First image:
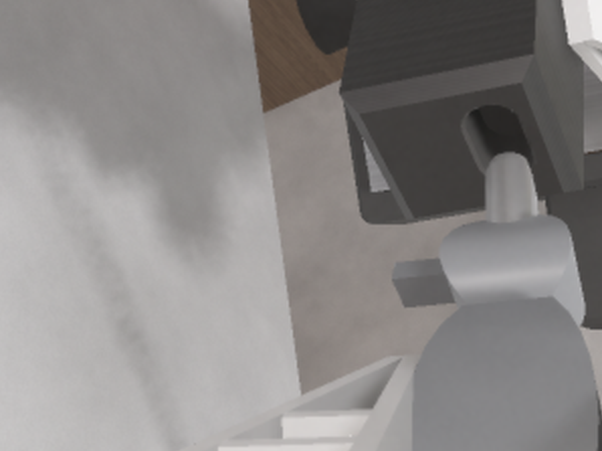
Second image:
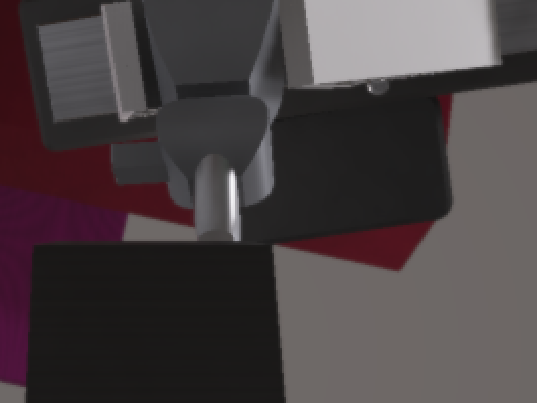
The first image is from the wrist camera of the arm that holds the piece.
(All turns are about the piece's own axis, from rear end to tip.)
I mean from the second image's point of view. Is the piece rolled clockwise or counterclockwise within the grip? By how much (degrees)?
clockwise, 7.7 deg

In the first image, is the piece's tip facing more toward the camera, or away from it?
away

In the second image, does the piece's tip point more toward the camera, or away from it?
toward

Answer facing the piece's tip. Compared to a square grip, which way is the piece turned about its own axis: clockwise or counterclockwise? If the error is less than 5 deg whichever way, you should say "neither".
clockwise

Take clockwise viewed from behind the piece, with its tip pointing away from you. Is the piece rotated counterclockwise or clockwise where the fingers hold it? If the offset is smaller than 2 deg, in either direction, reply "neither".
counterclockwise
